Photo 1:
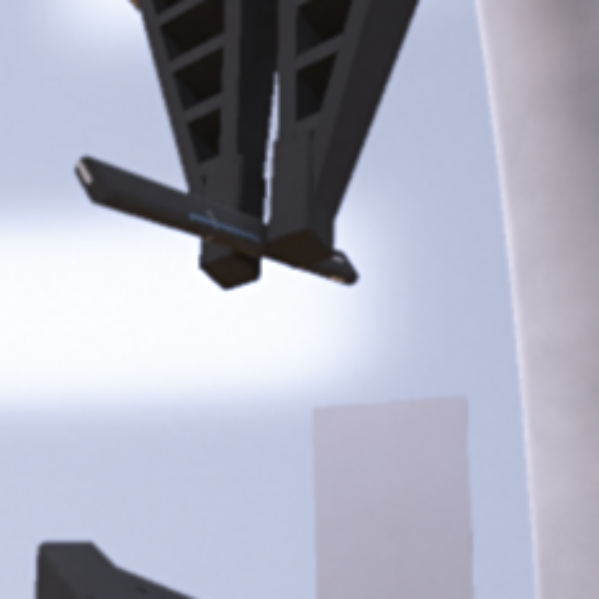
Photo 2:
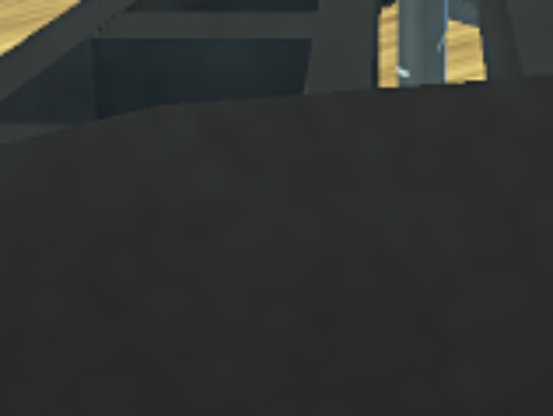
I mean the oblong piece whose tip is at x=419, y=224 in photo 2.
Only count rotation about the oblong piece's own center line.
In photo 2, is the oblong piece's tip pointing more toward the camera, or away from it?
away

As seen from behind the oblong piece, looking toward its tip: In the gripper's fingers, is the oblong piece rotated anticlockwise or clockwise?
clockwise

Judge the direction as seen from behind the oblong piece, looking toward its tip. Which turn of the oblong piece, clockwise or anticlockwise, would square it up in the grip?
anticlockwise
